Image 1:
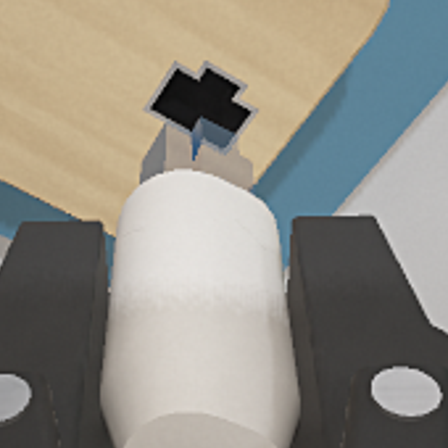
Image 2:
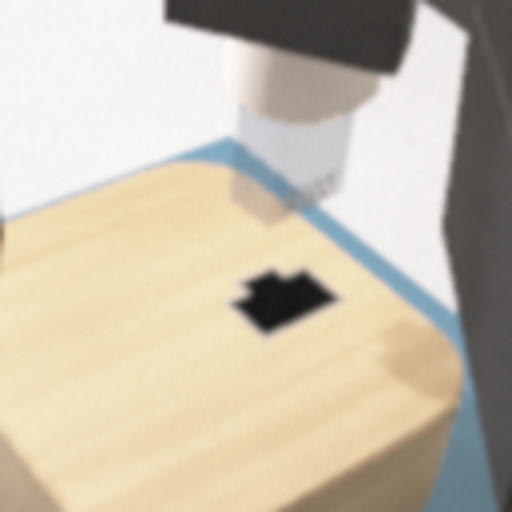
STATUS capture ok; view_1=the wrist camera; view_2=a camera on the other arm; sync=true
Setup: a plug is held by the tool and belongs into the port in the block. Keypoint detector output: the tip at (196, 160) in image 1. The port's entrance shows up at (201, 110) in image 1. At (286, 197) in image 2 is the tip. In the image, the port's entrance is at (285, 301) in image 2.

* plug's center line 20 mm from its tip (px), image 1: (198, 259)
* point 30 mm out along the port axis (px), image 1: (204, 238)
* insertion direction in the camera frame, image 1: [0.00, -0.62, 0.79]
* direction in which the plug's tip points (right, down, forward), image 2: [-0.07, 0.84, 0.54]
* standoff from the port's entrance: 16 mm
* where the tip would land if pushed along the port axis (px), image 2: (271, 302)
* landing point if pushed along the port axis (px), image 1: (195, 99)
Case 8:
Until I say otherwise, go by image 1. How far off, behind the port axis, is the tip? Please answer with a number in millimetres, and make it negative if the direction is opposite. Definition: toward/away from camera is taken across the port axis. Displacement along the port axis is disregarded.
-2
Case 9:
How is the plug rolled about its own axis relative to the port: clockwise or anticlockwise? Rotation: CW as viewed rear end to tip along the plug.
anticlockwise
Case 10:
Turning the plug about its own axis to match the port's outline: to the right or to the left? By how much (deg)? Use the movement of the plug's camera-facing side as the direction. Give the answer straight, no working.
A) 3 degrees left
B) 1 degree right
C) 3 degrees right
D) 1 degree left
C
